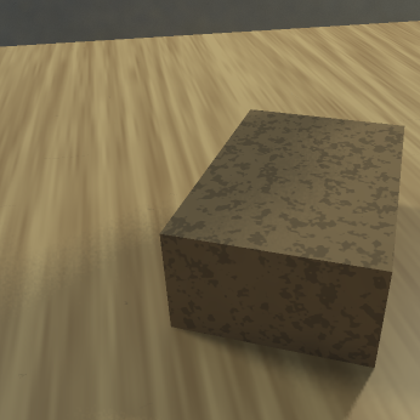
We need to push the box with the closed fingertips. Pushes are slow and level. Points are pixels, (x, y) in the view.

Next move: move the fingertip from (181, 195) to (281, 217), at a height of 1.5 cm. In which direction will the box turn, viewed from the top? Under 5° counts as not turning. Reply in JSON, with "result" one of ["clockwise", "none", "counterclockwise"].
{"result": "none"}
